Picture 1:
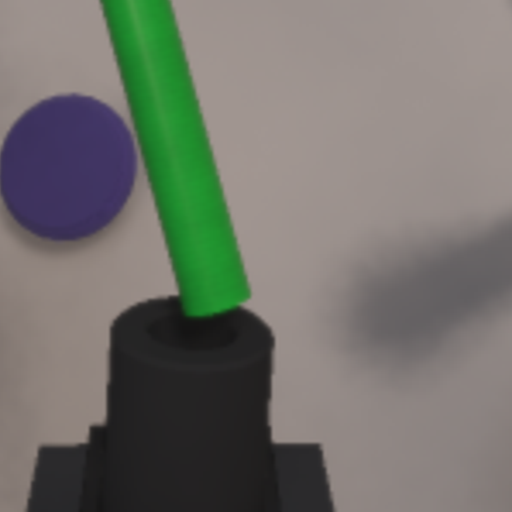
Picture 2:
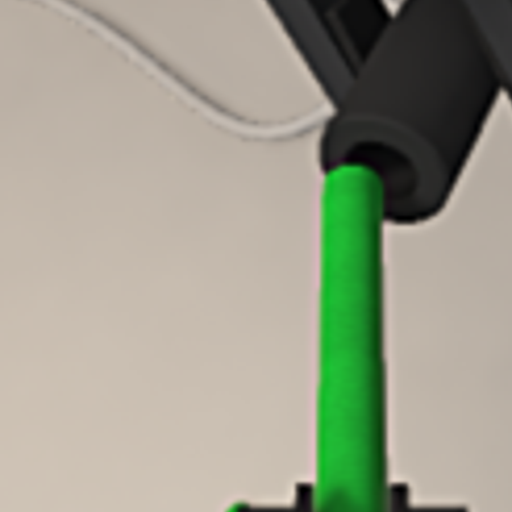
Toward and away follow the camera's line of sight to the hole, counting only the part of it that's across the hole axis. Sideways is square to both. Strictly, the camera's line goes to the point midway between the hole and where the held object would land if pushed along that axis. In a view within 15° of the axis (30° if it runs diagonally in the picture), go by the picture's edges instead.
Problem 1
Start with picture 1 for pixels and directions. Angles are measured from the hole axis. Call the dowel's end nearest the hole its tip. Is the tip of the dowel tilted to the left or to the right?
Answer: The tip is tilted to the right.
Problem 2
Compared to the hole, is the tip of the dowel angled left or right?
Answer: Right.
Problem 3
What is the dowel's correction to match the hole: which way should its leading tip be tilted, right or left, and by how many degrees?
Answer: Left, 19 degrees
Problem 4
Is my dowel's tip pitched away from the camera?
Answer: No.
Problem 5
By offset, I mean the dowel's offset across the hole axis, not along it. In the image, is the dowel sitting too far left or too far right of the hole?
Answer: Right
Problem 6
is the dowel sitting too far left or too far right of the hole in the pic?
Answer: too far right
